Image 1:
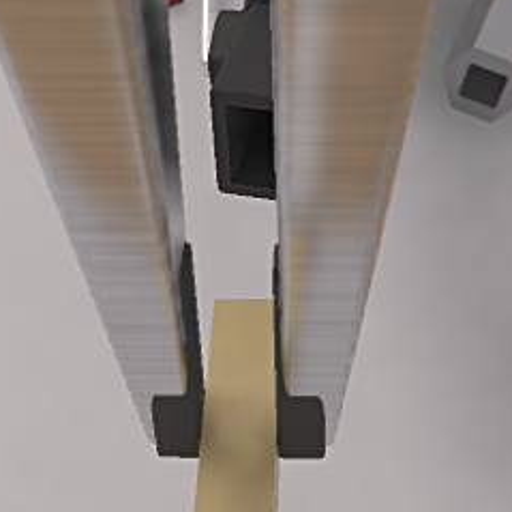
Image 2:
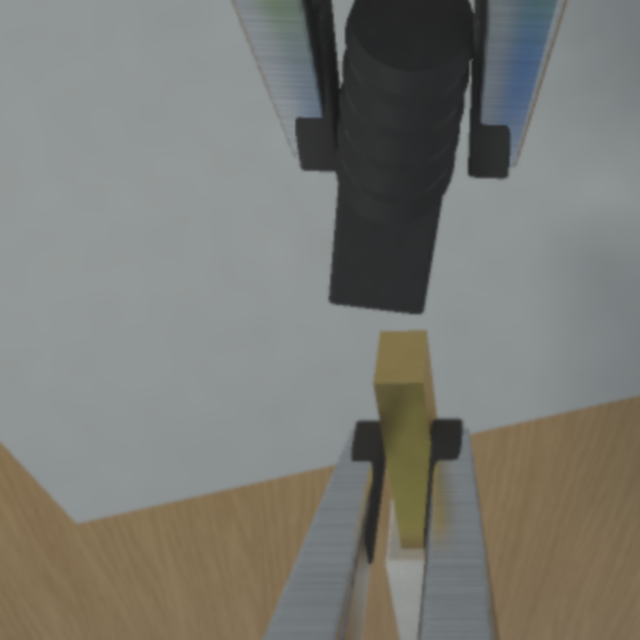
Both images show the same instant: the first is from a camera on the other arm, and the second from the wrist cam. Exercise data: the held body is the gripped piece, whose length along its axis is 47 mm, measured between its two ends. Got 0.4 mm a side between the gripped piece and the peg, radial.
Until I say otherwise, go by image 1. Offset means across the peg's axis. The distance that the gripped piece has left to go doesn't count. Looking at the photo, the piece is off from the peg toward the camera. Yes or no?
Yes
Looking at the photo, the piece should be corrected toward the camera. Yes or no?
No
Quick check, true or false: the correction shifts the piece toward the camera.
False
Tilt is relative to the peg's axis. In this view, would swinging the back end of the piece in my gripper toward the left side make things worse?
No
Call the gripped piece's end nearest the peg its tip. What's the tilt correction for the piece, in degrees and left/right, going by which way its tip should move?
12° right
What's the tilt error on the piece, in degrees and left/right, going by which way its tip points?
12° left
